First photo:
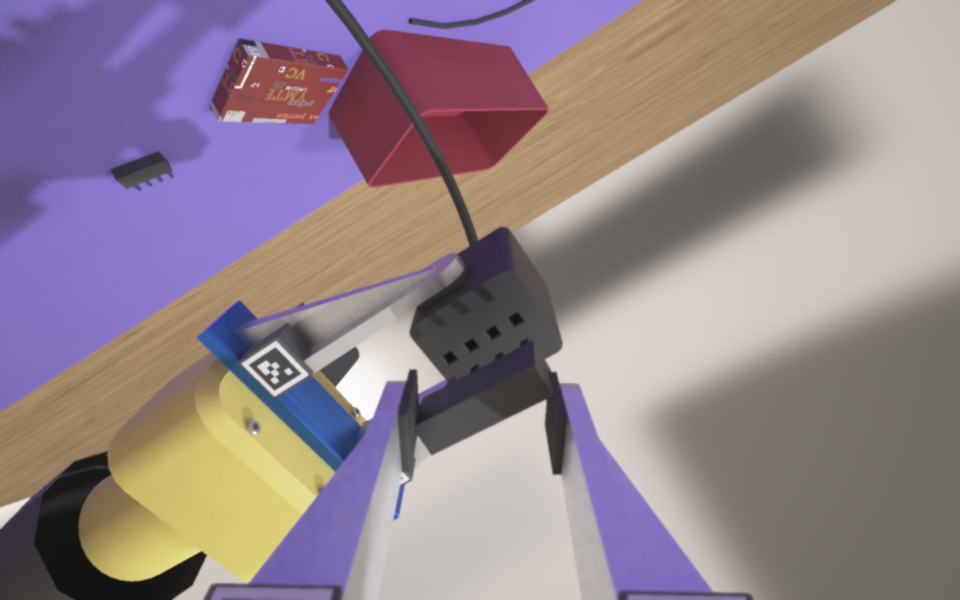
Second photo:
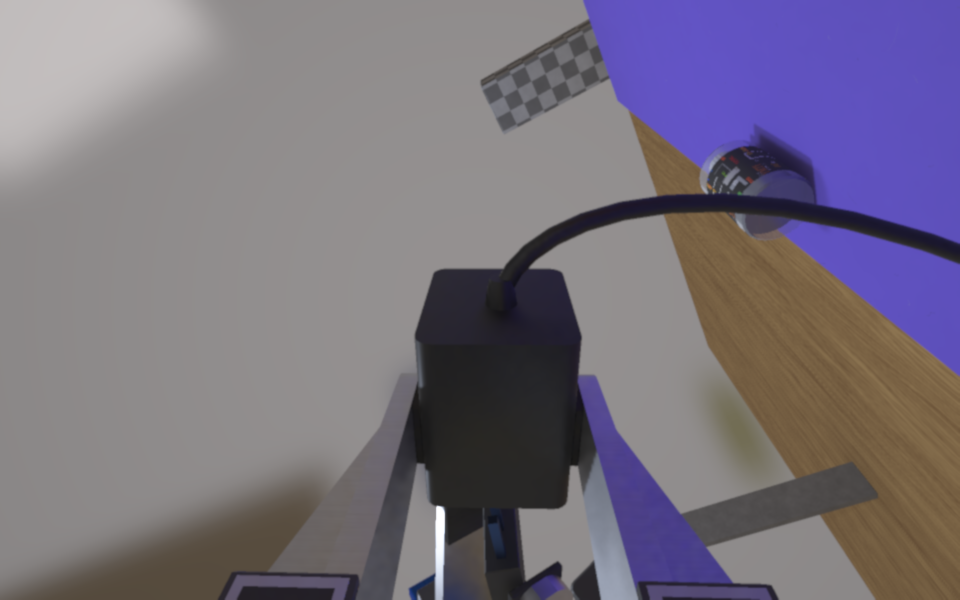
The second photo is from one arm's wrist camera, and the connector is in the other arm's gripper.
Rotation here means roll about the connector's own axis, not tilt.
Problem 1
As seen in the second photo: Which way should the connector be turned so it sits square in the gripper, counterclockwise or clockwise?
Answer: Counterclockwise
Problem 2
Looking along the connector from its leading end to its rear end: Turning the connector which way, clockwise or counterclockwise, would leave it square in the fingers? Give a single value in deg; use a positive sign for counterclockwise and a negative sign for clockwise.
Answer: 31.6
